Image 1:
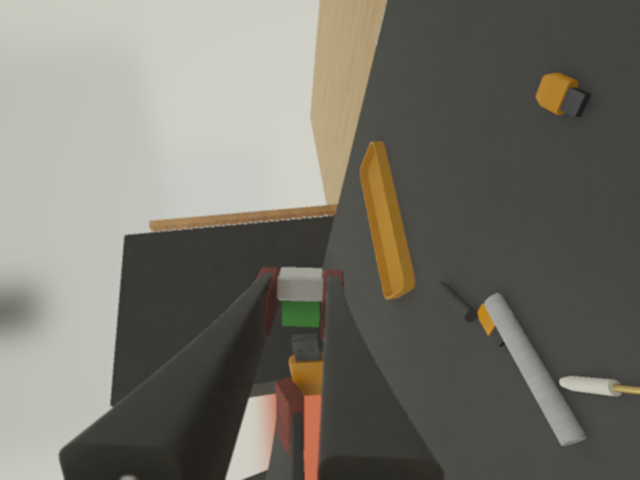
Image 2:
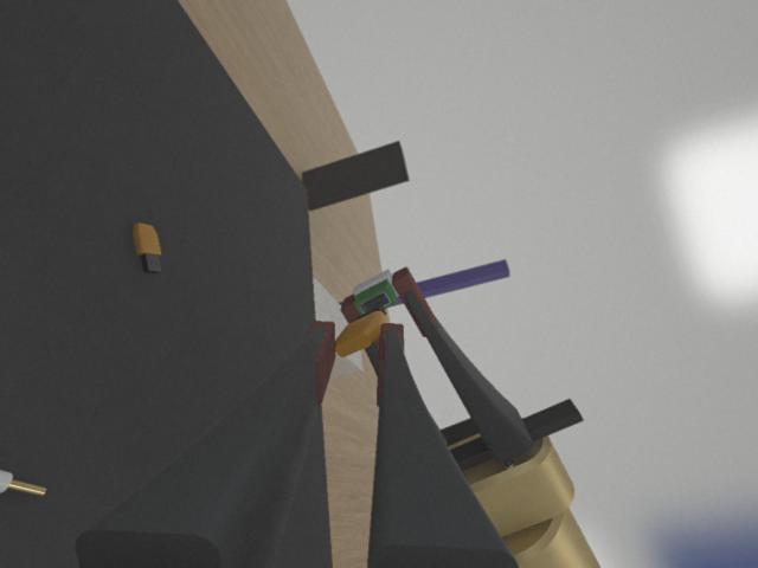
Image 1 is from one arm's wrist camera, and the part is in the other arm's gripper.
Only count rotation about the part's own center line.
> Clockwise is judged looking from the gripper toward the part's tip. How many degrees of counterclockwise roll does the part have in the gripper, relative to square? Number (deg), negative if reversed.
30.1

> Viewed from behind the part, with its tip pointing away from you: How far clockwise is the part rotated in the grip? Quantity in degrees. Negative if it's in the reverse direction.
-30.1

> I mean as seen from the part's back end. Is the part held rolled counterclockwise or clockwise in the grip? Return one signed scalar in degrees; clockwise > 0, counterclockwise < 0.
-30.1
